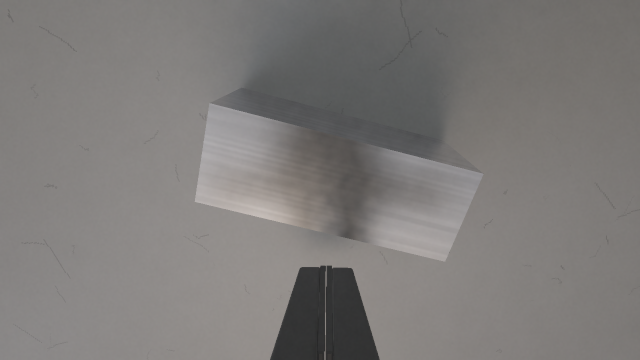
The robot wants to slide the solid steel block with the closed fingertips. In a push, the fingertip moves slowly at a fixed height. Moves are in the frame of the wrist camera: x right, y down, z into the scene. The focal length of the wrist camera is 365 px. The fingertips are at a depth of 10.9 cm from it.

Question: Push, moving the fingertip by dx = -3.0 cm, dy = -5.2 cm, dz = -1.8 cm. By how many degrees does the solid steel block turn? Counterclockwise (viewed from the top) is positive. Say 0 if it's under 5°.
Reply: -34
